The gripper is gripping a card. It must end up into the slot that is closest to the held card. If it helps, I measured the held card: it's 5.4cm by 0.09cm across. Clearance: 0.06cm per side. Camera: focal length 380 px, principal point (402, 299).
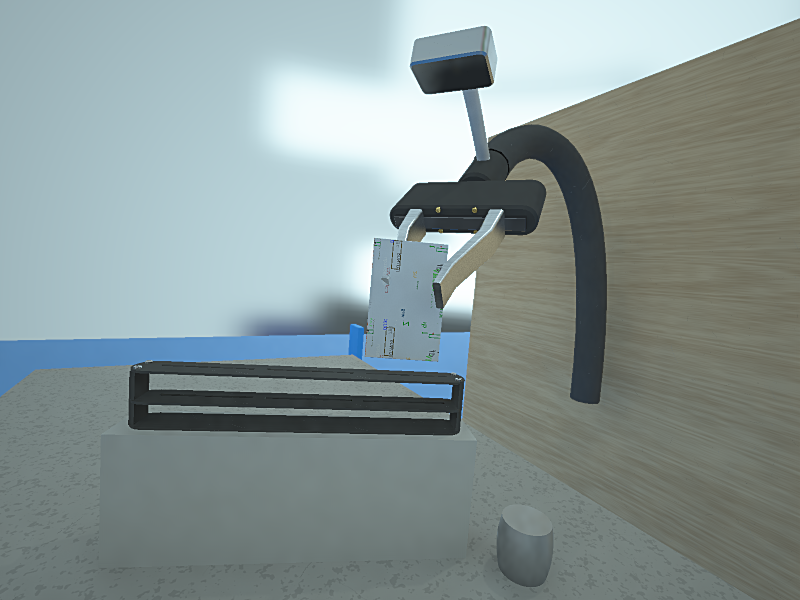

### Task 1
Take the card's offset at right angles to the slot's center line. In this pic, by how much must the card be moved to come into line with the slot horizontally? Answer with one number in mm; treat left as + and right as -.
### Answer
-4.2 mm
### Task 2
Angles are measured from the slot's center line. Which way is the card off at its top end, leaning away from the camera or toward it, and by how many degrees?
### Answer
Away from the camera, 2°
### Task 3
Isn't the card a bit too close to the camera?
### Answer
No
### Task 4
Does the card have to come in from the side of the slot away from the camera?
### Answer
Yes
